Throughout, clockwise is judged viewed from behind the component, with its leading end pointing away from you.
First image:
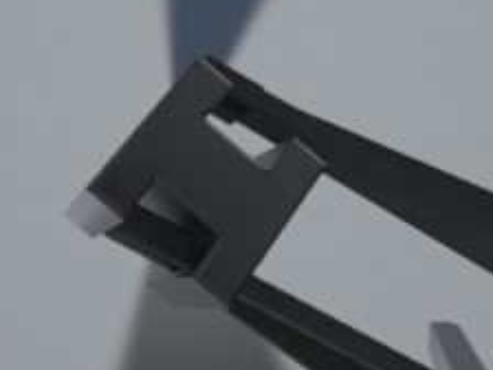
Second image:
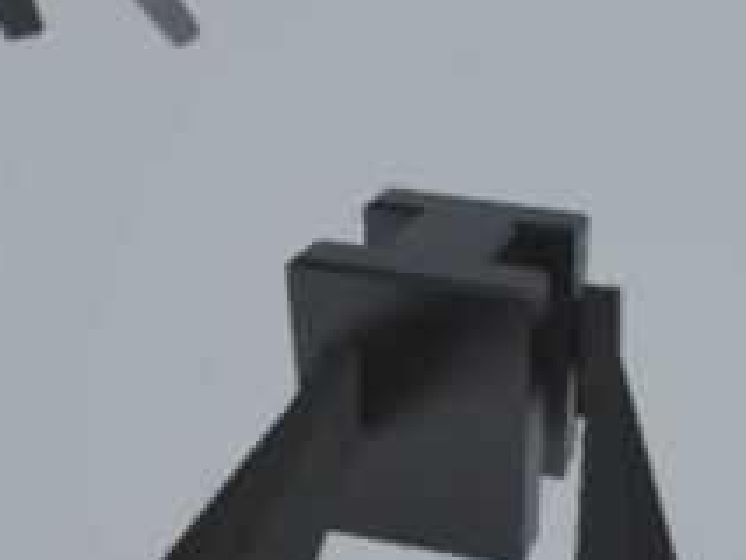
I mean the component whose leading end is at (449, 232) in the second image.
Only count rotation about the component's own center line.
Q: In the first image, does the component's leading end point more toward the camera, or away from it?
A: toward
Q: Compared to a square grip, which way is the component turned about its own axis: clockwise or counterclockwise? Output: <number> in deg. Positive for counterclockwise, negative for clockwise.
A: 12
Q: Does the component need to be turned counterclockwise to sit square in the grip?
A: no
